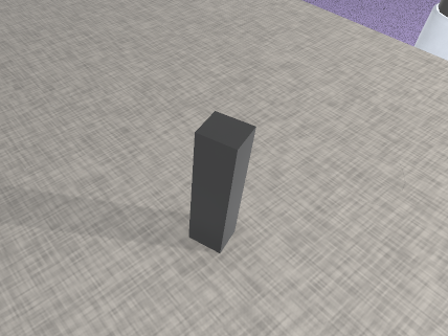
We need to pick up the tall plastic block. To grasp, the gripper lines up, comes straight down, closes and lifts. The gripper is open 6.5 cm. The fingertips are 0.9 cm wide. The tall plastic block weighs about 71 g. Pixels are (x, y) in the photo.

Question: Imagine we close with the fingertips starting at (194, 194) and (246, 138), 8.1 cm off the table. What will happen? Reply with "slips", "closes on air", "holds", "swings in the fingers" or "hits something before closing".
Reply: holds
